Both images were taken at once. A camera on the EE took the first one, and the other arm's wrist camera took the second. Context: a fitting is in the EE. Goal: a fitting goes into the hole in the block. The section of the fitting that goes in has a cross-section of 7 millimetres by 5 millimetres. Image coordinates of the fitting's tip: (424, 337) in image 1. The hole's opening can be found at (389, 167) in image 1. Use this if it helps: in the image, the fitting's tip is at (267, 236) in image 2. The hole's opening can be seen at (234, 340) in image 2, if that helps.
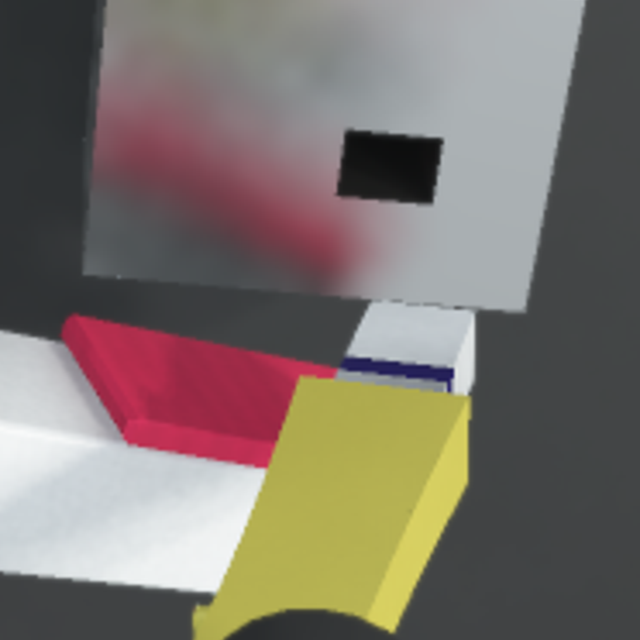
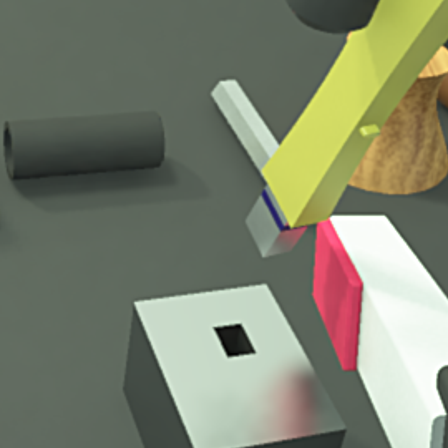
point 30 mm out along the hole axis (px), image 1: (439, 361)
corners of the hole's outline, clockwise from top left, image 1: (345, 129), (444, 138), (432, 205), (335, 196)
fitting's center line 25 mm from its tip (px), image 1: (333, 547)
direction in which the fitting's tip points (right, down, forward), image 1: [0.22, -0.56, 0.80]
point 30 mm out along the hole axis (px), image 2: (262, 202)
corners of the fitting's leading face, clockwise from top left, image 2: (244, 221), (271, 216), (289, 252), (262, 258)
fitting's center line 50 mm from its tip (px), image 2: (404, 24)
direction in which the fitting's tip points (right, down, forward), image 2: [-0.23, 0.61, 0.76]
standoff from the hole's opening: 23 mm
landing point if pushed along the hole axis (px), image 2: (245, 337)
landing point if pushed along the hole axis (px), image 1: (388, 195)
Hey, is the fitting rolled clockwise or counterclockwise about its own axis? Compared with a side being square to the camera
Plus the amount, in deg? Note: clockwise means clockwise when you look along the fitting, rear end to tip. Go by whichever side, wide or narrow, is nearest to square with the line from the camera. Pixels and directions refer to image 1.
counterclockwise, 20°
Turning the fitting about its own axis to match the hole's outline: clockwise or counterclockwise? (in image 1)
clockwise
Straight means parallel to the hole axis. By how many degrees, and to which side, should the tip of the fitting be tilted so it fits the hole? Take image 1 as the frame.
19° to the left
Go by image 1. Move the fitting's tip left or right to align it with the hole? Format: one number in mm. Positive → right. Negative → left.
1
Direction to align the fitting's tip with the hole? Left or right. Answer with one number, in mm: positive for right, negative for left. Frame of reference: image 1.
1
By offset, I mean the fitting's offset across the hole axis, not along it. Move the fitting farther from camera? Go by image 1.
No
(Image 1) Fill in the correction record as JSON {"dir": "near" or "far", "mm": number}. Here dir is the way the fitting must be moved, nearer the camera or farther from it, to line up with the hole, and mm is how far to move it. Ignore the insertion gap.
{"dir": "near", "mm": 2}
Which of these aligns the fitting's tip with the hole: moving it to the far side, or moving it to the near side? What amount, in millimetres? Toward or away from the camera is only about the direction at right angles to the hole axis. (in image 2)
near side, 1 mm
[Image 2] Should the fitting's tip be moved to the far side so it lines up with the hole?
no
